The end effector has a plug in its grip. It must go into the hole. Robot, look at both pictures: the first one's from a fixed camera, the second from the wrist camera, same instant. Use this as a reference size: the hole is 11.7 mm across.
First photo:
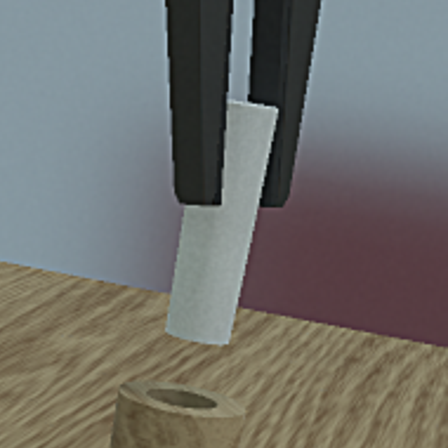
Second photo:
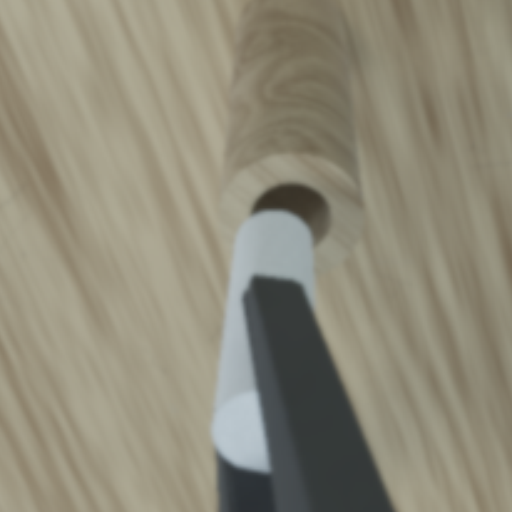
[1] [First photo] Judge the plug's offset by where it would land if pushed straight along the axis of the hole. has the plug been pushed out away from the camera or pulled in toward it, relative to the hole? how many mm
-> pulled in toward the camera, 3.4 mm
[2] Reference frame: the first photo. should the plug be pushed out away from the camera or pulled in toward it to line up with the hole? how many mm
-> pushed out away from the camera, 3.4 mm
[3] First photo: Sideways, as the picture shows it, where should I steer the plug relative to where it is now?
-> Further left
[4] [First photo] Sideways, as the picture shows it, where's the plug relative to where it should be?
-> Too far right
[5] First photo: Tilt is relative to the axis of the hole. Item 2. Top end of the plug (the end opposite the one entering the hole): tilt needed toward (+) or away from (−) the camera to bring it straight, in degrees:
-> 2°
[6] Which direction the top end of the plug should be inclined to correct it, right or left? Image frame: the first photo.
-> It should be inclined to the left.
